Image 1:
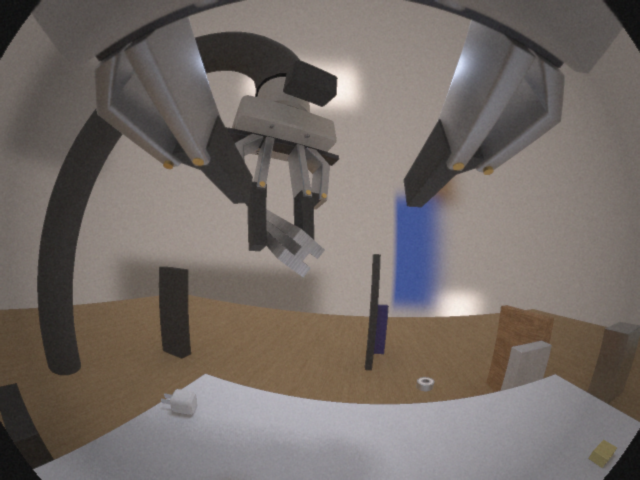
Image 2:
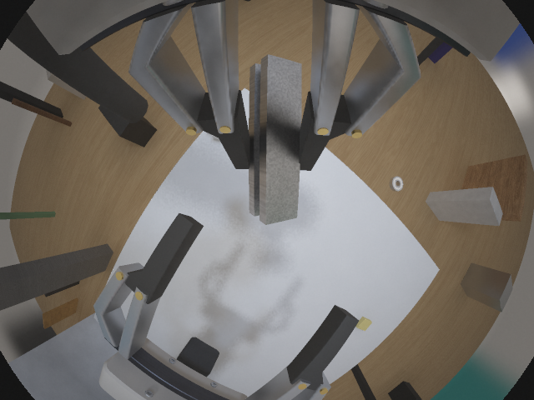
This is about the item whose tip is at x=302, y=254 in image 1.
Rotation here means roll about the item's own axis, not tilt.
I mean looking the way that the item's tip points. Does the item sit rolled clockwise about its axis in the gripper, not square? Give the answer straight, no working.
No
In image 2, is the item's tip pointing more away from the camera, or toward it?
Away
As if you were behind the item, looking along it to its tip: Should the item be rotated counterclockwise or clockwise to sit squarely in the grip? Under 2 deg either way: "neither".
Clockwise
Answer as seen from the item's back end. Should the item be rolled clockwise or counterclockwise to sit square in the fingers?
Clockwise
